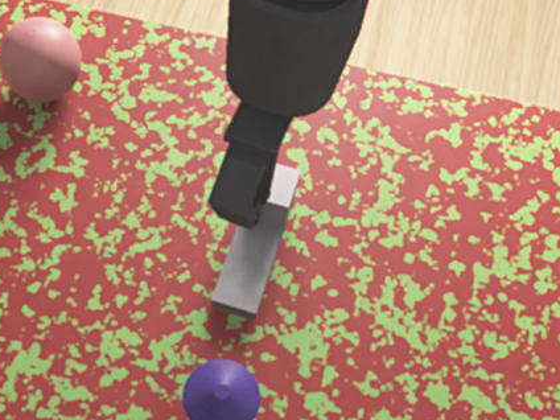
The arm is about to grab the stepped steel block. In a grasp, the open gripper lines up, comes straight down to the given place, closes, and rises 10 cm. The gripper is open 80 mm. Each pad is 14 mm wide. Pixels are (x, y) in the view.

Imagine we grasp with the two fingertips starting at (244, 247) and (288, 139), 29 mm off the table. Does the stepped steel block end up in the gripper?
Yes
